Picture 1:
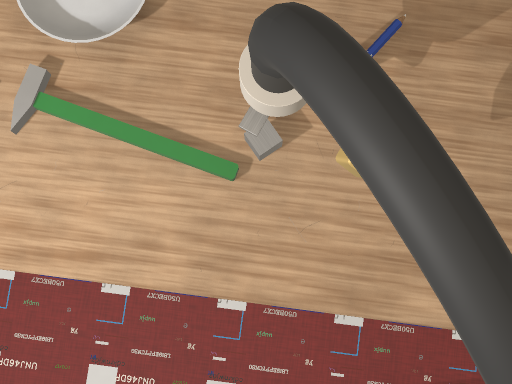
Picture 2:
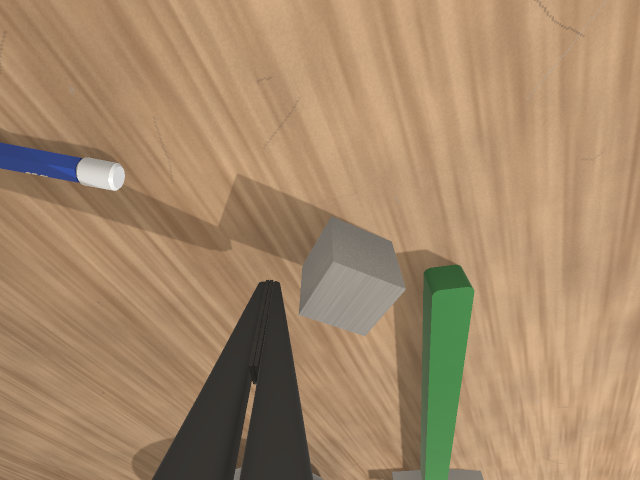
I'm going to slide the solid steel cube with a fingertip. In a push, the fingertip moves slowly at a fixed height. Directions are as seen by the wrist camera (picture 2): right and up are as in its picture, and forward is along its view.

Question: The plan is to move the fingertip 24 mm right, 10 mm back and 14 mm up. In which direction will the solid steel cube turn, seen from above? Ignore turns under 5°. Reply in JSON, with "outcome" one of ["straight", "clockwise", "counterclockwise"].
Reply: {"outcome": "clockwise"}

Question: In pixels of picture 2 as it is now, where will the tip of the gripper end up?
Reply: (328, 257)

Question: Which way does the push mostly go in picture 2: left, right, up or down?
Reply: right
